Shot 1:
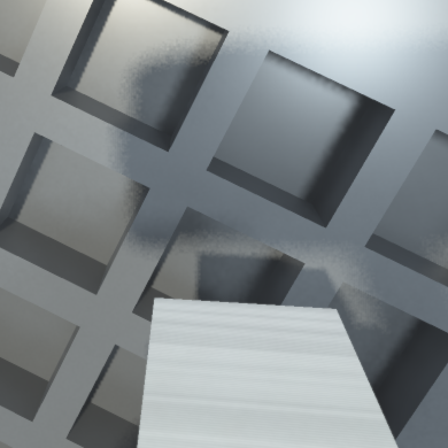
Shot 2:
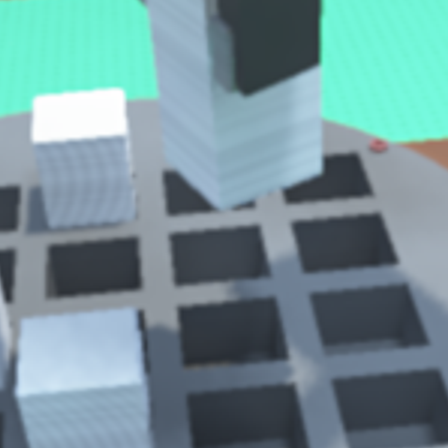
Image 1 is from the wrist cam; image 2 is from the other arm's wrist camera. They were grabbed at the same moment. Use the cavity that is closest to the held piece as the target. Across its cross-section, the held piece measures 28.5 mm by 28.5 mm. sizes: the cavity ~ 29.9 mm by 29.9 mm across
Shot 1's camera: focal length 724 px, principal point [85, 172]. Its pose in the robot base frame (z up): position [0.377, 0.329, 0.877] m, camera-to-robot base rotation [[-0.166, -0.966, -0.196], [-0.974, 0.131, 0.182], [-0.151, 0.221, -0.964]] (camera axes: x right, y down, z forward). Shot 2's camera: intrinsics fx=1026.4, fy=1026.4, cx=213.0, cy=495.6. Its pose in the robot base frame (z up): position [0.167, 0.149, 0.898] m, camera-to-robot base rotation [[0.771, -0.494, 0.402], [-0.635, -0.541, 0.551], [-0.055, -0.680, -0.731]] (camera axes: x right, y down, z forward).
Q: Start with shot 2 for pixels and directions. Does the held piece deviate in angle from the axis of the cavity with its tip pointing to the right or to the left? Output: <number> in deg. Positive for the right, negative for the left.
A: 1
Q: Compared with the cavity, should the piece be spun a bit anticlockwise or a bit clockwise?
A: clockwise
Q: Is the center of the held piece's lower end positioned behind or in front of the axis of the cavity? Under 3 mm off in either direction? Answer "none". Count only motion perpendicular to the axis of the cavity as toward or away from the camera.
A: none
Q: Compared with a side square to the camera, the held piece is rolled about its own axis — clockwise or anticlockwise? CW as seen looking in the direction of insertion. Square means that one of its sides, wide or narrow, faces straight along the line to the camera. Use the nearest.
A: anticlockwise
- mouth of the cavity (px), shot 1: [216, 288]
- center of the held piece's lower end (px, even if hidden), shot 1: [238, 380]
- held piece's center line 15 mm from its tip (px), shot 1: [244, 434]
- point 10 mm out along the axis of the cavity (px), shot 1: [217, 305]
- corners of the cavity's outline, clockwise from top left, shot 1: [187, 206], [305, 263], [243, 367], [131, 312]
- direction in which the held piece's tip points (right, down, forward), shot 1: [0.14, -0.25, 0.96]
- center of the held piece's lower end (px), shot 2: [242, 169]
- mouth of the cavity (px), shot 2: [231, 332]
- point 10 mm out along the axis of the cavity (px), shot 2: [229, 303]
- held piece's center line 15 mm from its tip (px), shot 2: [238, 112]
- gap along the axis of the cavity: 50.8 mm
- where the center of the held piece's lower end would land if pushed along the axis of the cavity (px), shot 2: [248, 330]
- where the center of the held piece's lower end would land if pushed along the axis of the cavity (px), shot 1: [226, 271]
